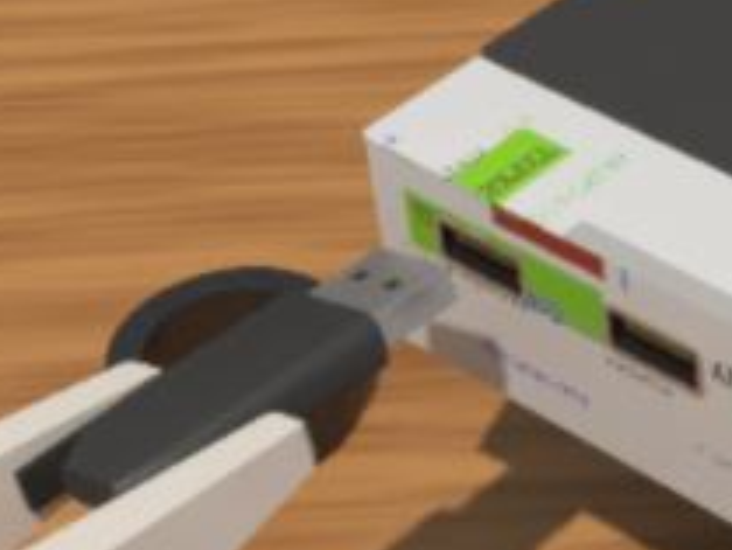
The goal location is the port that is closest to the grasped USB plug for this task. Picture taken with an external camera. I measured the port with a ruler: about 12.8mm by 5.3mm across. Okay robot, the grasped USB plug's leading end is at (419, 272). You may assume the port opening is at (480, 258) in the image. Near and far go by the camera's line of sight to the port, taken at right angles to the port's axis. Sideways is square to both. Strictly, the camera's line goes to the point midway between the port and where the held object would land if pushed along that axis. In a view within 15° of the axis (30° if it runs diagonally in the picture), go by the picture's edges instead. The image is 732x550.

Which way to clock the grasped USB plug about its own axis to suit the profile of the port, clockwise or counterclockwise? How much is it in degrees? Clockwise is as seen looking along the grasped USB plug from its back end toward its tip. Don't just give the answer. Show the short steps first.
Across its tip, its midline runs from (413, 254) to (424, 289)
Matched to the port, that would run from (417, 256) to (421, 288)
So it's rolled about 13° counterclockwise
=> Clockwise, 13°

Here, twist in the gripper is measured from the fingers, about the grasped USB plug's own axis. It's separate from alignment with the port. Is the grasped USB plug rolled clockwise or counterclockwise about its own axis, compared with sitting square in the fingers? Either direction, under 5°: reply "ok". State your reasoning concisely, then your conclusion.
Across its tip, its midline runs from (413, 254) to (424, 289)
Square in the fingers, that would run from (413, 254) to (424, 289)
So it's rolled about 0°
=> ok

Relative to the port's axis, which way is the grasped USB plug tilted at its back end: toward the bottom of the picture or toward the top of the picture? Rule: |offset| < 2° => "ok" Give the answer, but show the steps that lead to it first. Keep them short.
Tip at (419, 272)
30 mm back along its center line: (210, 413)
If it were straight, that would be at (209, 419)
The difference has a component of 4.6 px toward the top of the picture
At about 9.62 px/mm, that's 4.6 / 9.62 = 0.5 mm
Its back end leans asin(0.5 / 30) = 1° that way, so its tip points toward the bottom of the picture
=> ok

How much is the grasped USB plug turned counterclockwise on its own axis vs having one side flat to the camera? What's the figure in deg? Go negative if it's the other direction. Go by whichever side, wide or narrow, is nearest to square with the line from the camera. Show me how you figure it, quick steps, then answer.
Across its tip, its midline runs from (413, 254) to (424, 289)
Square to the camera, that would run from (407, 255) to (430, 289)
So it's rolled about 31° clockwise
=> -31

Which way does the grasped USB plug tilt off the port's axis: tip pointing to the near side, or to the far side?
Far side

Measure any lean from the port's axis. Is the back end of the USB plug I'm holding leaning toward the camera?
Yes.
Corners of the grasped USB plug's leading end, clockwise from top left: (378, 245), (450, 264), (460, 299), (389, 279)
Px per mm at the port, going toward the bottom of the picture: 8.9
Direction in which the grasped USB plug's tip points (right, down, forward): [0.61, -0.43, 0.66]
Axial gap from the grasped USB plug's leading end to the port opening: 7.4 mm
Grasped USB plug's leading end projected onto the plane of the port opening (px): (466, 238)
